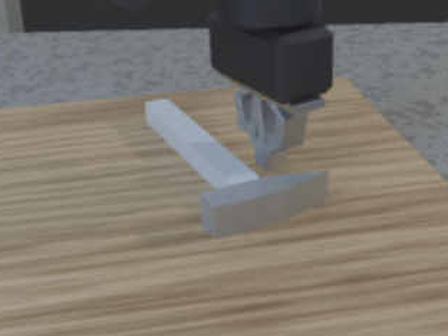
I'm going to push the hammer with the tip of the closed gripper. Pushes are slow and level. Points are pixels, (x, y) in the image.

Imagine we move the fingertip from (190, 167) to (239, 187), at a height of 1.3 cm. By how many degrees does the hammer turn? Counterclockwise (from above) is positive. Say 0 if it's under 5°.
-19
